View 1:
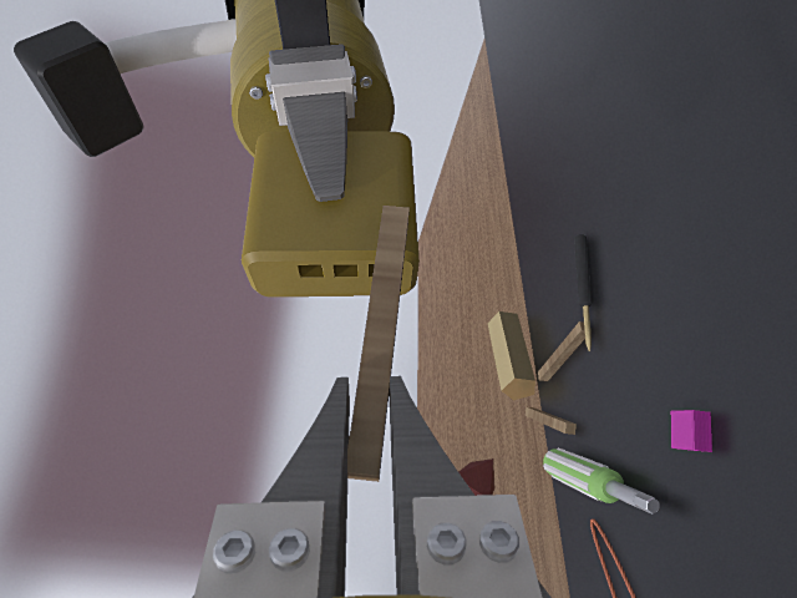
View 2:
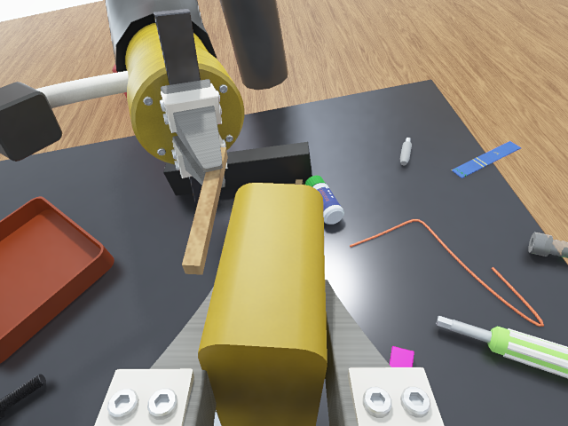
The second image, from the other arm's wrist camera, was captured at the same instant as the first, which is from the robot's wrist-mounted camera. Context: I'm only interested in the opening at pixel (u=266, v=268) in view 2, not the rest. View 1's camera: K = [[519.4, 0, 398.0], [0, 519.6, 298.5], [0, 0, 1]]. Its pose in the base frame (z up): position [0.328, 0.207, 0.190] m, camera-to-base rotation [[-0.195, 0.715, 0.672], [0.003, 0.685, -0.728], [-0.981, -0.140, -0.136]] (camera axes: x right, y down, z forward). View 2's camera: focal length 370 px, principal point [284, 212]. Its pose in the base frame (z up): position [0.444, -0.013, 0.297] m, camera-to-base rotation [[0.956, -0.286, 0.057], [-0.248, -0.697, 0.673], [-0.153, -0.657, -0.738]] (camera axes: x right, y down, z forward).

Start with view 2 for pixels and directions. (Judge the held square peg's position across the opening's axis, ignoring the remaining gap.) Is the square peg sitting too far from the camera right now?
Yes

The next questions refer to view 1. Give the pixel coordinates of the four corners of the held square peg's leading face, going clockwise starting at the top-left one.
[383, 205], [409, 207], [408, 223], [383, 221]

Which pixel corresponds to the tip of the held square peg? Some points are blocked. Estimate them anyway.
[395, 214]

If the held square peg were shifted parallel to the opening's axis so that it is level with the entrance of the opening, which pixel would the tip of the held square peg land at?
[395, 212]

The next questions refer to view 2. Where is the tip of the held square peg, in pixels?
[192, 269]

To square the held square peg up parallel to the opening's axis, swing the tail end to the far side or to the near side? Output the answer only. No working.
Far side

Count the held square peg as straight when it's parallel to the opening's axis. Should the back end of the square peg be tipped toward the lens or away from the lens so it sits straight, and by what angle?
Away from the lens, 7°

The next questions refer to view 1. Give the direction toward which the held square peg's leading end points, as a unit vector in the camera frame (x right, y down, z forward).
[0.10, -0.86, 0.49]

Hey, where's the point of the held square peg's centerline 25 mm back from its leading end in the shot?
[386, 290]

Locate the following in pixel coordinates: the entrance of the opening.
[380, 270]

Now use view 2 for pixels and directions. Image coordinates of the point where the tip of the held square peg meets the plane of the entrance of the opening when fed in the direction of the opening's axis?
[192, 271]

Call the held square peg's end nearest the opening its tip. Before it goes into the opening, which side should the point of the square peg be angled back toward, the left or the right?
It should be angled back toward the left.

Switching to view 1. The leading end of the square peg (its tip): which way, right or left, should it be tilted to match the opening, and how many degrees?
Left, 8°

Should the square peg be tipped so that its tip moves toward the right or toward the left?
Its tip should move toward the left.

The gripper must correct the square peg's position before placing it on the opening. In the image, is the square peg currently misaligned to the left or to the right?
To the right
